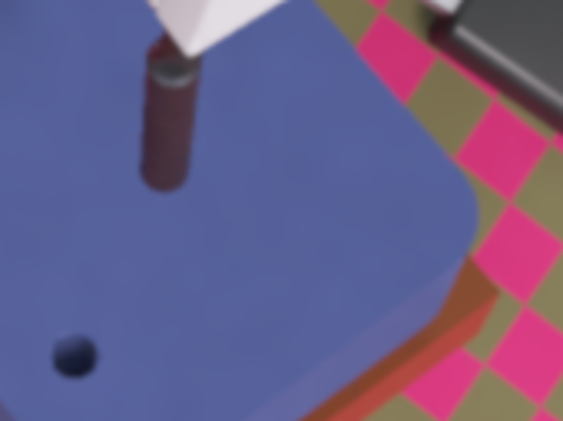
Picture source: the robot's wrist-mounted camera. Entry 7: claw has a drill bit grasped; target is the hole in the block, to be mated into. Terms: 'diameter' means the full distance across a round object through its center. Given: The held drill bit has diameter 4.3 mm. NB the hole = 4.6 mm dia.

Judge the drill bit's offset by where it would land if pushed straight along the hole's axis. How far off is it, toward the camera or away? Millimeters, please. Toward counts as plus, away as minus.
-8 mm
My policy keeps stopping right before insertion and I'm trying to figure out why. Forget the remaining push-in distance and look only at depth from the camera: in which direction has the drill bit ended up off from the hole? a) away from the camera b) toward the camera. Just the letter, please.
a
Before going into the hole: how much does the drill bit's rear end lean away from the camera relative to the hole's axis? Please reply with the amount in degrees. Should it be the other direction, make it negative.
-4
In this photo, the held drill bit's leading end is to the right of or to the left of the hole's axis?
right
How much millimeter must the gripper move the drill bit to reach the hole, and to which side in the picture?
6 mm to the left
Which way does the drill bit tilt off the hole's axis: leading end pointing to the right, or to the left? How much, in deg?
right, 1°
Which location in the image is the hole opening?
(74, 355)
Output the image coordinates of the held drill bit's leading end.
(164, 170)
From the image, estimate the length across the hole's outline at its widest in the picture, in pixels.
47 px
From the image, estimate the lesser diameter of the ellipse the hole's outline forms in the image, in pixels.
44 px
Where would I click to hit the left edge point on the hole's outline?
(51, 352)
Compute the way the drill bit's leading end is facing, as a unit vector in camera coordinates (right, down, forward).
[0.07, 0.21, 0.97]
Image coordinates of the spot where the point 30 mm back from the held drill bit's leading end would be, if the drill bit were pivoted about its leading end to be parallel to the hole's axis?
(184, 29)
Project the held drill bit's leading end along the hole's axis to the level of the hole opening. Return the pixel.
(147, 286)
